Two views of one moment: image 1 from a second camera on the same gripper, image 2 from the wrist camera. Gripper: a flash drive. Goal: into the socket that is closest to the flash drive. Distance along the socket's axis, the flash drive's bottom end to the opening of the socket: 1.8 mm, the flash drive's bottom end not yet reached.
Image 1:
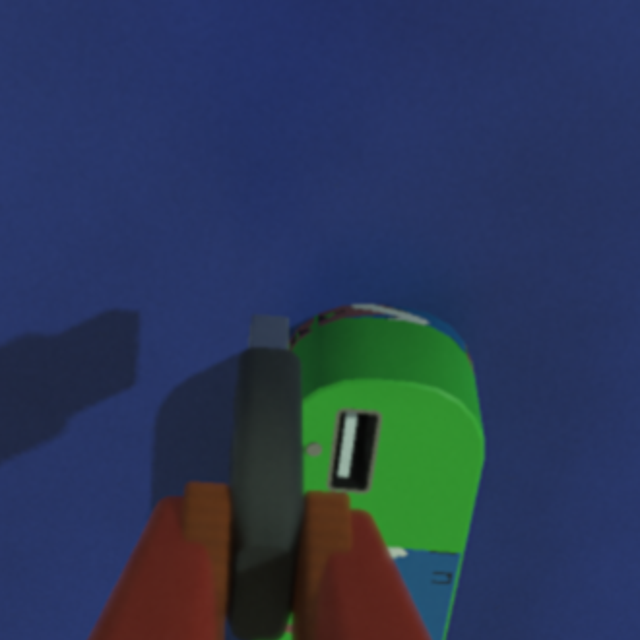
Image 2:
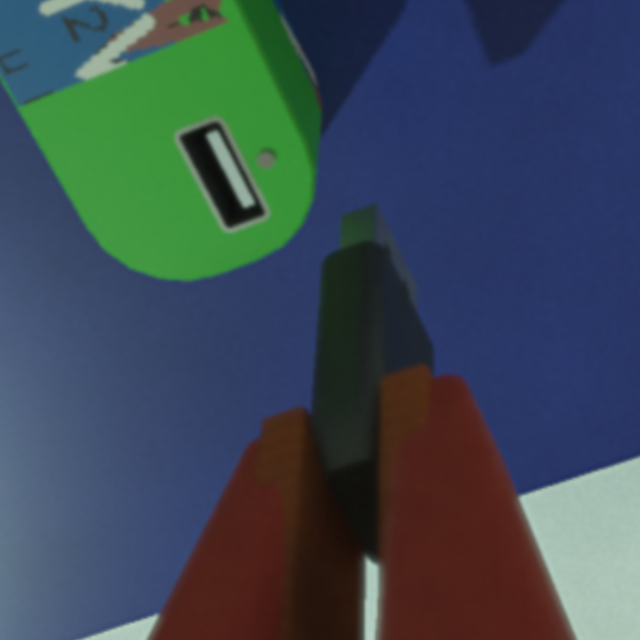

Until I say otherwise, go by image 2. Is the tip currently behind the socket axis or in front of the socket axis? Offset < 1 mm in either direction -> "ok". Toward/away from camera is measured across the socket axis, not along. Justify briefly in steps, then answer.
Image 2: tip at (379, 251), socket at (222, 175)
Image 1: tip at (265, 357), socket at (354, 451)
Let g be the gap along the axis, d the offset away from image 2's camera, and s the offset to the right in image 2
s ≈ 18.4 mm
In image 2 it looks 4.4 mm out along the axis: 0.44 g + 0.89 d - 0.1 s = 4.4
In image 1 it looks -12.2 mm out along the axis: 0.58 g - 0.63 d - 0.51 s = -12.2
Solving: g = 1.8 mm, d = 6.1 mm
Final answer: Behind

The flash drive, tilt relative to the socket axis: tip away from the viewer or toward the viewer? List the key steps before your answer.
If it were straight, the flash drive would be seen about 28° from end-on
It's seen about 30° from end-on
Its rear end leans 30 - 28 = 2° away from the viewer, so its tip points toward the viewer
Final answer: Toward
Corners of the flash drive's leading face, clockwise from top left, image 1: (251, 313), (288, 316), (279, 399), (244, 396)
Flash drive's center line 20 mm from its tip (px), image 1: (264, 445)
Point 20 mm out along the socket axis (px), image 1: (357, 546)
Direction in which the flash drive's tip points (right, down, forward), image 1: [-0.01, -0.61, 0.80]
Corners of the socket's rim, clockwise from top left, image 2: (177, 135), (218, 119), (267, 214), (227, 229)
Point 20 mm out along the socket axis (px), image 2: (205, 260)
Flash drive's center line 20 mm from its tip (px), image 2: (377, 348)
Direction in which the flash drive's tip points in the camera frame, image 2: [-0.01, -0.61, 0.80]
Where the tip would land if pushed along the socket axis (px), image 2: (379, 243)
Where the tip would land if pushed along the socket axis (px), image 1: (266, 349)

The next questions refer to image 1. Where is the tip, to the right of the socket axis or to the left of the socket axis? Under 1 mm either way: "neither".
Left

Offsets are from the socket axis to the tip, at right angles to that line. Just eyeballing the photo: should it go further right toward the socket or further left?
It should go further right.
